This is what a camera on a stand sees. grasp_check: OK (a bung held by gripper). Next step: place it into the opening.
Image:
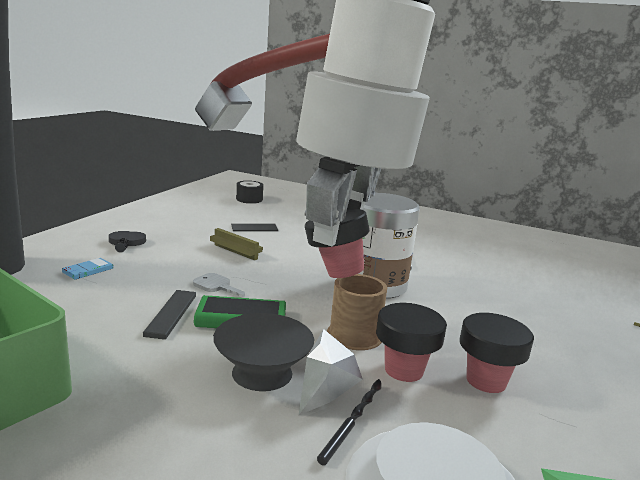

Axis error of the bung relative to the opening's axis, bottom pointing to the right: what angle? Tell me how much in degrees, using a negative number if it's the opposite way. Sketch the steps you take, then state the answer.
Bottom at [346, 271]
20 mm back along its center line: [340, 244]
If it were straight, that would be at [349, 245]
The difference has a component of 8.6 px to the left
At about 1.43 px/mm, that's 8.6 / 1.43 = 6.0 mm
Its upper end leans asin(6.0 / 20) = 17° that way, so its bottom points to the right
=> +17
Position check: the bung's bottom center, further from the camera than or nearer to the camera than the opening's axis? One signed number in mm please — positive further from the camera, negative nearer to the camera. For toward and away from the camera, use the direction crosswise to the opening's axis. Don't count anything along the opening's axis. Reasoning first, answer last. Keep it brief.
Bottom at [346, 271], opening at [360, 284]
Gap along the axis ≈ 8.6 mm
Pushed straight in, it lands at [345, 282]
Its miss has a component of 0.5 px further from the camera
Scale that way ≈ 0.58 px/mm
Offset = 0.5 / 0.58 = 0.9 mm
=> +0.9
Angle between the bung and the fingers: 24°
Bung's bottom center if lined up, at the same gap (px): [362, 273]
